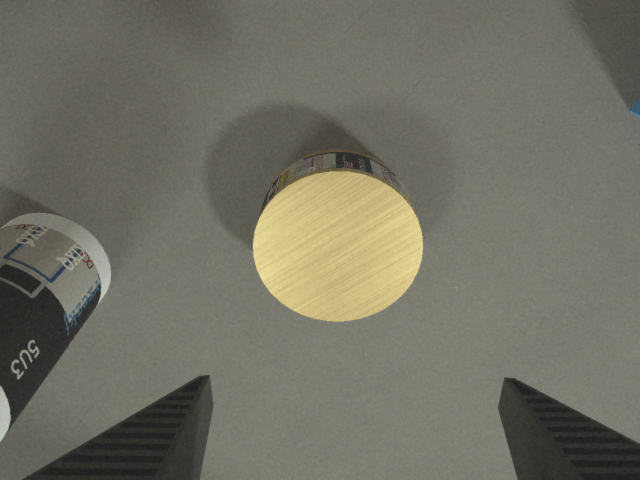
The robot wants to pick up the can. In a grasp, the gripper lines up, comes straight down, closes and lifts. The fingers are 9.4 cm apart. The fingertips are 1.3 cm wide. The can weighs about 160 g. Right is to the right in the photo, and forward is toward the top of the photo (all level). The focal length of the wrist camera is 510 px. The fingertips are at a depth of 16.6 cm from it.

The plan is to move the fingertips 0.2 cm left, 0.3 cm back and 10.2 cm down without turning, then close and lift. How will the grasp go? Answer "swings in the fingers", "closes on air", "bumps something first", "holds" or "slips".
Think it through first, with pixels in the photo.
Open fingertips: (249, 251) and (435, 252)
Their height above the table: 3.2 cm
Way in: clear.
The fingers overlap it by 0.3 cm from their tips.
Width at the pads: 8.4 cm
Once gripped, the pads press on it head-on.
Weight: about 160 g
Center of mass: (337, 236), 0.2 cm horizontally from the middle of where it's gripped
The pads can hold that.
Answer: holds

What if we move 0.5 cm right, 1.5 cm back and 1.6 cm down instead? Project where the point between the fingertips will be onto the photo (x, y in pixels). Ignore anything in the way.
(367, 391)
